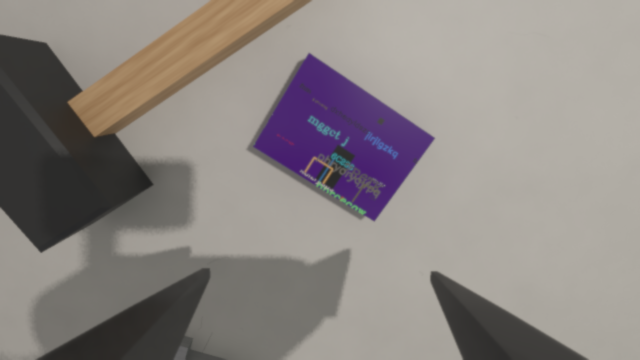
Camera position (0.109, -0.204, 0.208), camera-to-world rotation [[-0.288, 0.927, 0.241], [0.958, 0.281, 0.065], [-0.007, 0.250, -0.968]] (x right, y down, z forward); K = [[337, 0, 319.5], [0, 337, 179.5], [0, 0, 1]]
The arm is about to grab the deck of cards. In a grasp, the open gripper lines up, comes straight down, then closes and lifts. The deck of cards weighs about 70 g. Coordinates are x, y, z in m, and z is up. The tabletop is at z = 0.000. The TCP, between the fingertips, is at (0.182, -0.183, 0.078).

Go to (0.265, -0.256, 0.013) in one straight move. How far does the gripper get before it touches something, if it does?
All the way
